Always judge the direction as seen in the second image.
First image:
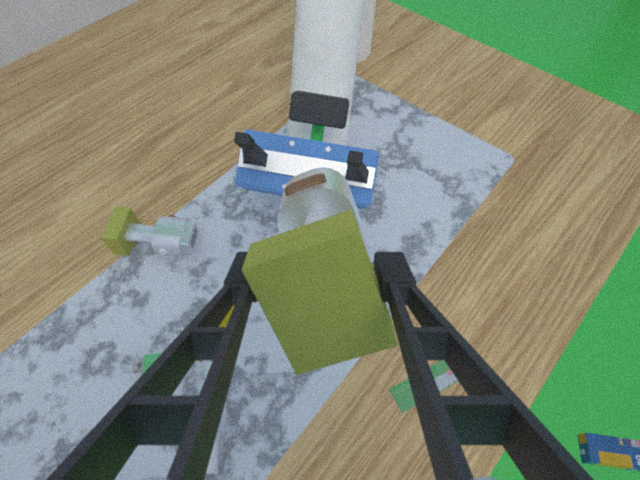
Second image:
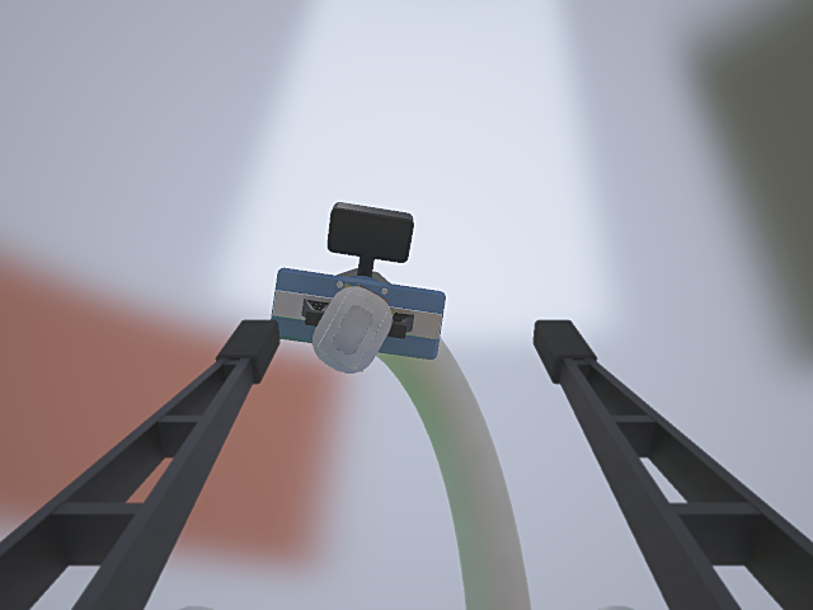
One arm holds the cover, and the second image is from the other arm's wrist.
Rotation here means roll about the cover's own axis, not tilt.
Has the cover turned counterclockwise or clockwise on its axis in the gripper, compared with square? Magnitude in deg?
clockwise, 21 degrees

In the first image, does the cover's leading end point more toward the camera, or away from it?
away

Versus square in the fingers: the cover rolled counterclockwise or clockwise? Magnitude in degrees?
clockwise, 21 degrees
